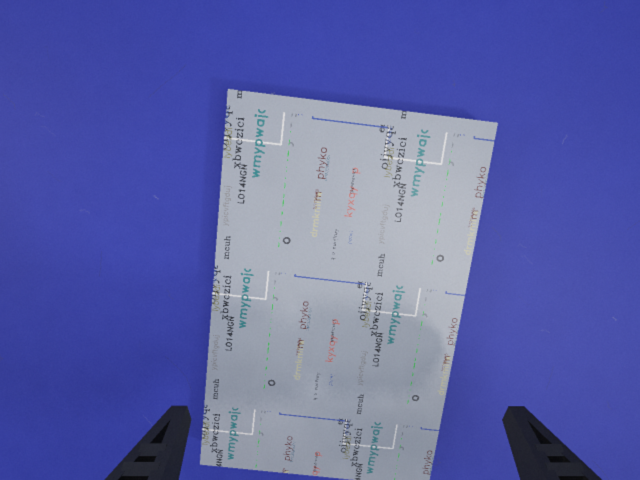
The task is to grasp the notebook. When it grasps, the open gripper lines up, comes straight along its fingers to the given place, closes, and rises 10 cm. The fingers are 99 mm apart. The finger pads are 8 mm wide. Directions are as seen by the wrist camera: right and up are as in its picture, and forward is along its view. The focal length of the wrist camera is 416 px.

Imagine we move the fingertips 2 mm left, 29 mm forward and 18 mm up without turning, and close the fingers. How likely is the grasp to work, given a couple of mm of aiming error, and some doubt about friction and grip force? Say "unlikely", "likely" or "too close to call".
too close to call
